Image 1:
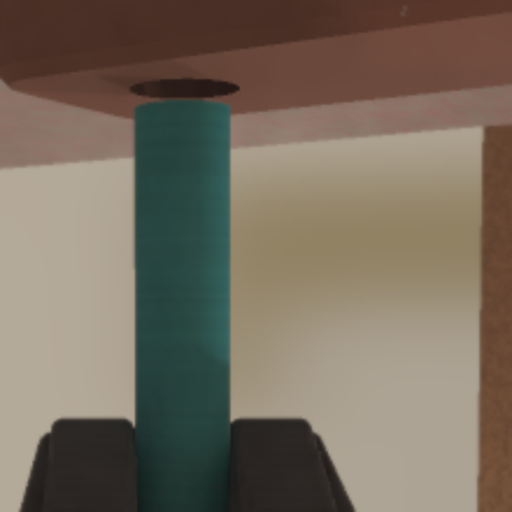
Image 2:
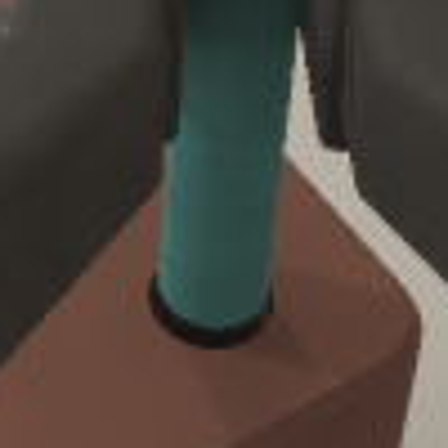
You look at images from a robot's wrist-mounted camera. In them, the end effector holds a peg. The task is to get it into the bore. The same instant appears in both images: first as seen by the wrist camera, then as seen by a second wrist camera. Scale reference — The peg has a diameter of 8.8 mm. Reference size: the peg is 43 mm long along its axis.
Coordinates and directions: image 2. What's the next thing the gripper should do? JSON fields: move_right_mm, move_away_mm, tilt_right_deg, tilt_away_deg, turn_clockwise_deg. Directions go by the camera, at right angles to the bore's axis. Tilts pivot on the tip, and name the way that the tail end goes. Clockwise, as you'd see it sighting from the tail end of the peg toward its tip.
{"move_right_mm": -0.2, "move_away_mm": -0.1, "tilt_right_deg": 0, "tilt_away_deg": 0, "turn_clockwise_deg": 0}
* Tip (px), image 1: (182, 108)
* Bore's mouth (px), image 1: (184, 89)
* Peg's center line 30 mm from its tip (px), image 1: (182, 435)
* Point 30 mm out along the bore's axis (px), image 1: (183, 417)
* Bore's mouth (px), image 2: (210, 296)
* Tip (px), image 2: (214, 282)
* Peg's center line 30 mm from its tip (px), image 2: (236, 24)
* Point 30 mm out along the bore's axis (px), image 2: (233, 41)
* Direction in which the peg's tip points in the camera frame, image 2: [-0.01, 0.77, 0.64]
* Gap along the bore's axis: 1.7 mm
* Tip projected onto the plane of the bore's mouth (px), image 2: (212, 295)
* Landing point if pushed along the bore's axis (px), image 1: (182, 89)
